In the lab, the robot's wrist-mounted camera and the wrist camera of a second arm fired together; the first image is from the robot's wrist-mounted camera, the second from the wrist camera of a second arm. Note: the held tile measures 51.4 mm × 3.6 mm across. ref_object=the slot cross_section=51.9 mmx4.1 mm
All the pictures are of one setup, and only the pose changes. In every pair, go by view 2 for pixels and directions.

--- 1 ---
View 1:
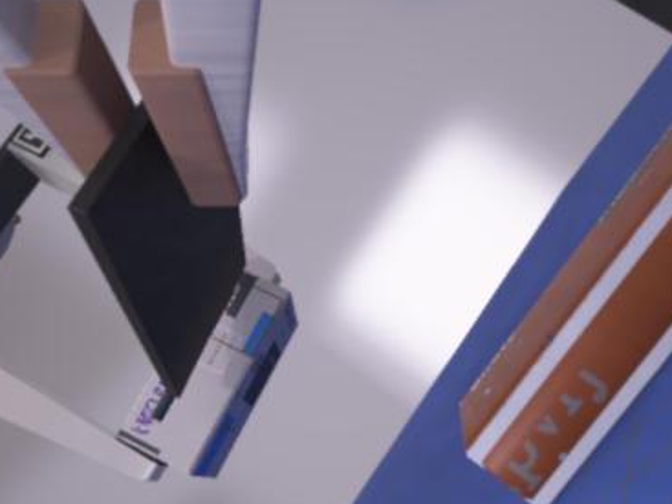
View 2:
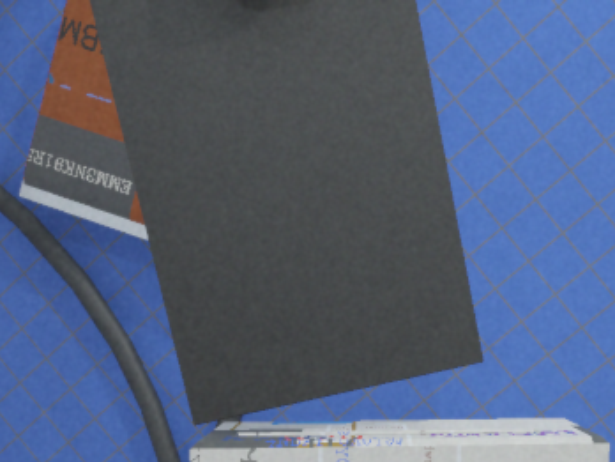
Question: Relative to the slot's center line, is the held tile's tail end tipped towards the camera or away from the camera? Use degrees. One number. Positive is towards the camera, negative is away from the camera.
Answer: 0.8
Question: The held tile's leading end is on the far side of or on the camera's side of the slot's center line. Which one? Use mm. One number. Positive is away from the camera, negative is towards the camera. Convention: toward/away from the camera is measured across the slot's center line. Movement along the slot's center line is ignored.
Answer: 2.3
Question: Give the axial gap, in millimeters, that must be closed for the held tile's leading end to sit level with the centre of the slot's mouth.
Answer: 6.9 mm

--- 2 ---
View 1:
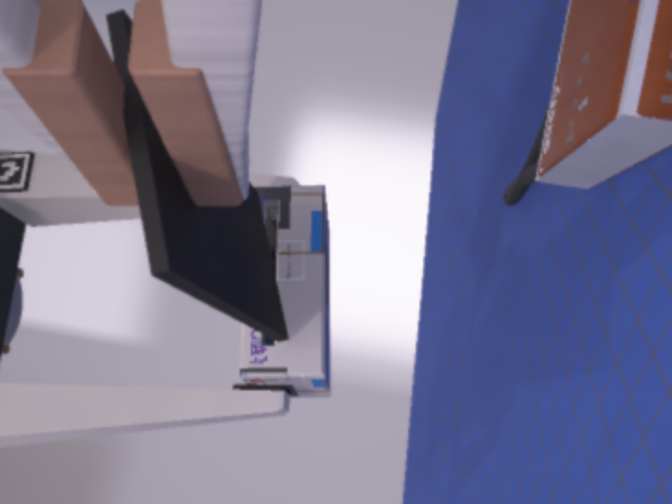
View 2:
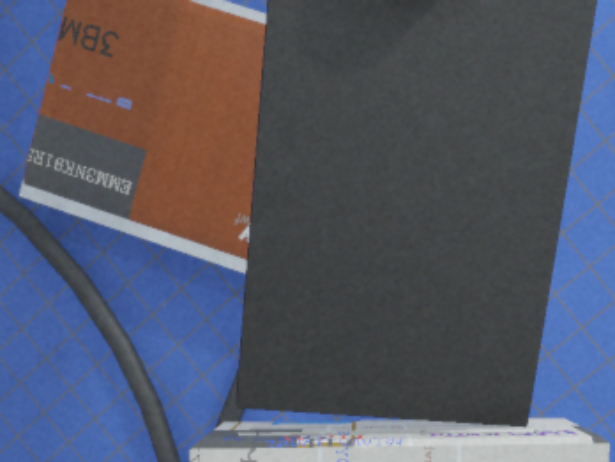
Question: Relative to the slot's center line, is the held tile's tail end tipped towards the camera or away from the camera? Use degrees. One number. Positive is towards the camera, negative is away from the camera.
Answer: 5.9
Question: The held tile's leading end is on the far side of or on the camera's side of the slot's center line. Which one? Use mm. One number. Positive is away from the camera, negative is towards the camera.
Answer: -0.1
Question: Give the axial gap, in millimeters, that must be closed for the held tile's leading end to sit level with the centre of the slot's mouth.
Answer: 2.9 mm
